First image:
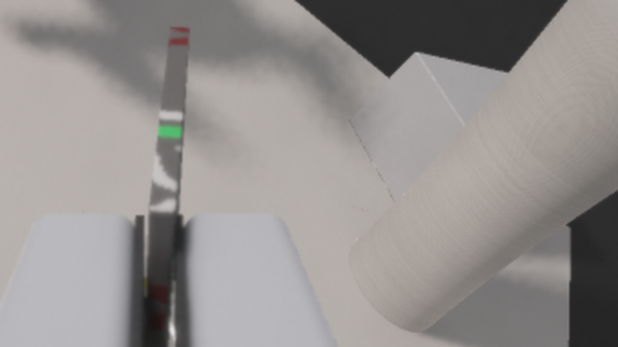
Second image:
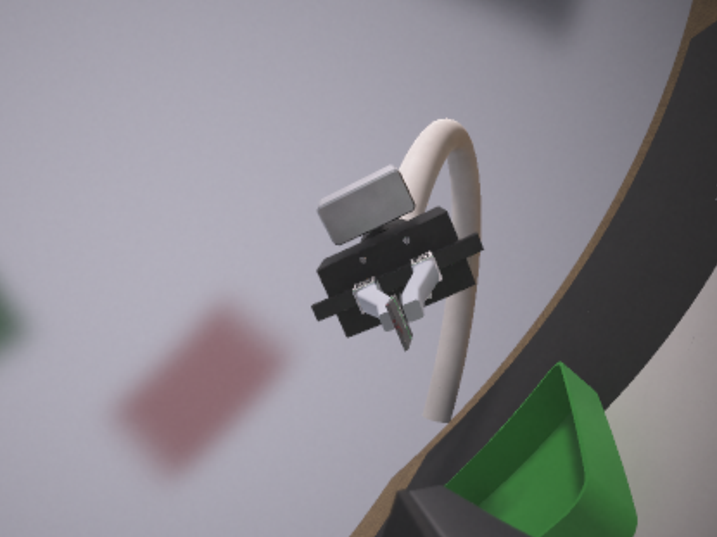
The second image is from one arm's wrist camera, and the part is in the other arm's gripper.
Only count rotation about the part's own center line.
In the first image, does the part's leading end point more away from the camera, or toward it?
Away
